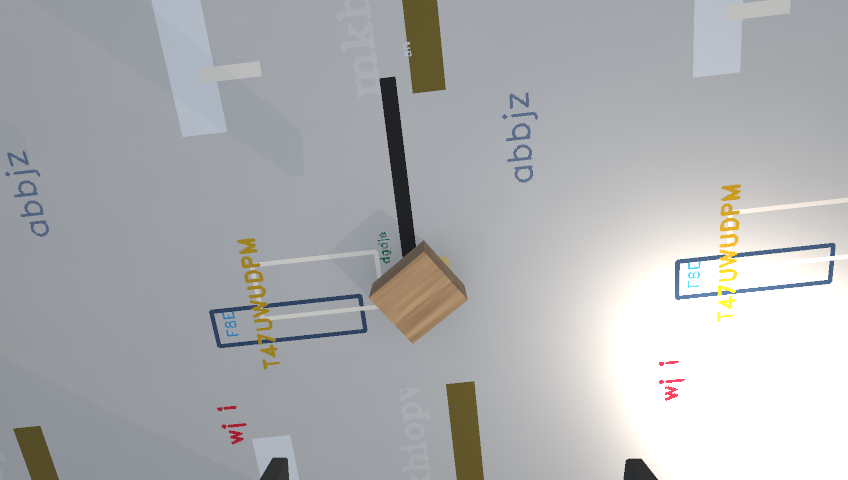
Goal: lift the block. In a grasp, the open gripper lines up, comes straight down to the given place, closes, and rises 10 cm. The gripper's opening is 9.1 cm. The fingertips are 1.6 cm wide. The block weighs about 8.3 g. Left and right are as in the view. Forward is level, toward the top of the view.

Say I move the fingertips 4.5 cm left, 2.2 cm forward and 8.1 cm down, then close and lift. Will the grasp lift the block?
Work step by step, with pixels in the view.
Open fingertips: [224, 295] and [446, 296]
Their height above the table: 1.3 cm
Way in: a finger hits the block at [453, 285].
Answer: No.
